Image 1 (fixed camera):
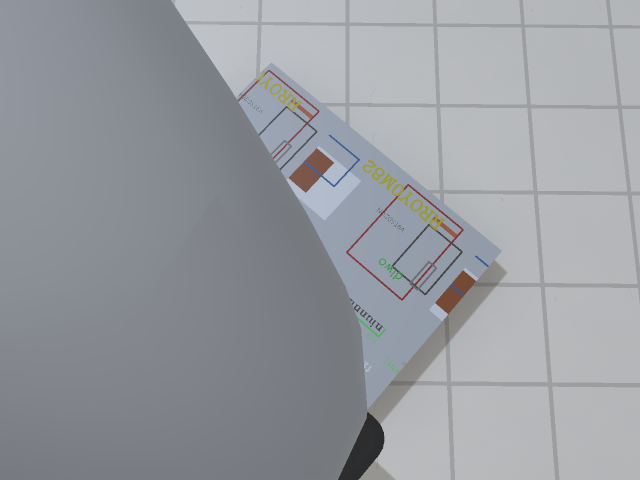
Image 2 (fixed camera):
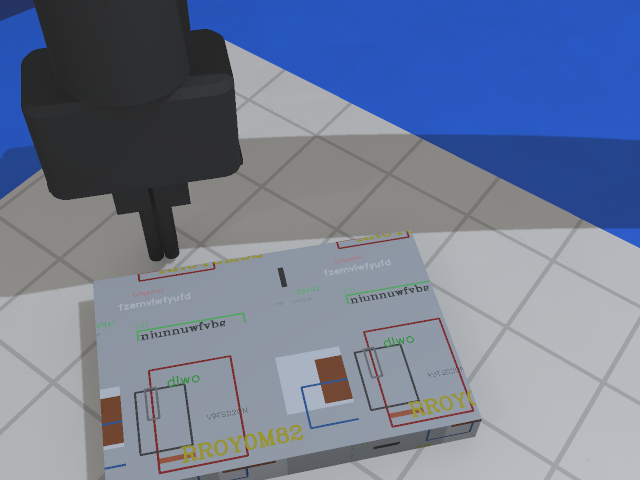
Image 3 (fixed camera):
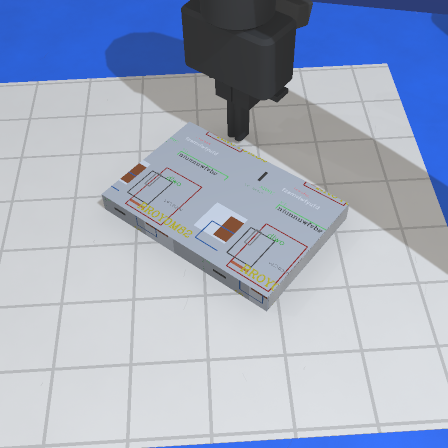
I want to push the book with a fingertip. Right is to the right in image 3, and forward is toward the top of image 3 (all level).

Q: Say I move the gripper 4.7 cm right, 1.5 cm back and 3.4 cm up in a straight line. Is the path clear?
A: Yes.
